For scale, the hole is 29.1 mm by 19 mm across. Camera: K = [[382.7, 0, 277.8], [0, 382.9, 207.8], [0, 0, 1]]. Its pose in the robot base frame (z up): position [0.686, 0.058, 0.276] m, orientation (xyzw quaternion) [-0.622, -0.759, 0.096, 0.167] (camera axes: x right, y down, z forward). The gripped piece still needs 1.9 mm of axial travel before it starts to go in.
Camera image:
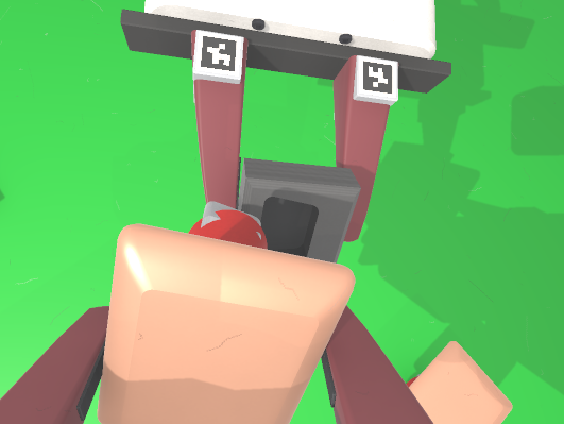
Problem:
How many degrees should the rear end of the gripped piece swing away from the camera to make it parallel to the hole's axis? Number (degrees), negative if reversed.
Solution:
+6
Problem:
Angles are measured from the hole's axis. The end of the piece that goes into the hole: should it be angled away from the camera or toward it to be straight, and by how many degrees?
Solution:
Toward the camera, 6°
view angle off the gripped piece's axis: 33°
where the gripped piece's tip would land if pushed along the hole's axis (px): (226, 237)
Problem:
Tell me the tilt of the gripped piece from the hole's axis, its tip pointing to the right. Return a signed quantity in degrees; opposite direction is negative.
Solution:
+2
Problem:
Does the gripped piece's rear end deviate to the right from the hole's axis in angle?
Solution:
no
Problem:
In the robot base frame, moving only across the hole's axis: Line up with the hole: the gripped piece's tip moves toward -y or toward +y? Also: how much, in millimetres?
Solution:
+y, 19.8 mm
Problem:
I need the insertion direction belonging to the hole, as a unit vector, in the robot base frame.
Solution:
[-0.80, -0.18, -0.58]
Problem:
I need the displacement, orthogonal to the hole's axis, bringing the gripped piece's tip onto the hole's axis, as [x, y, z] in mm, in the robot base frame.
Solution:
[-5.4, 19.8, 1.3]
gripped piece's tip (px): (226, 241)
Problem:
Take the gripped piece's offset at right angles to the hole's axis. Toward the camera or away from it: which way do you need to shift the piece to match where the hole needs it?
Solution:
Away
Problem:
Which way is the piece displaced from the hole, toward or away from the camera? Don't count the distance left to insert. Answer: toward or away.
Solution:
toward
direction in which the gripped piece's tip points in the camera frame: [-0.07, -0.47, 0.88]
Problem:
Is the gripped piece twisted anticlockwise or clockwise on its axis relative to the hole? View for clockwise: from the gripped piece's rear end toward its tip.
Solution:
clockwise
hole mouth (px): (286, 233)
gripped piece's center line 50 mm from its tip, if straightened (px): (226, 378)
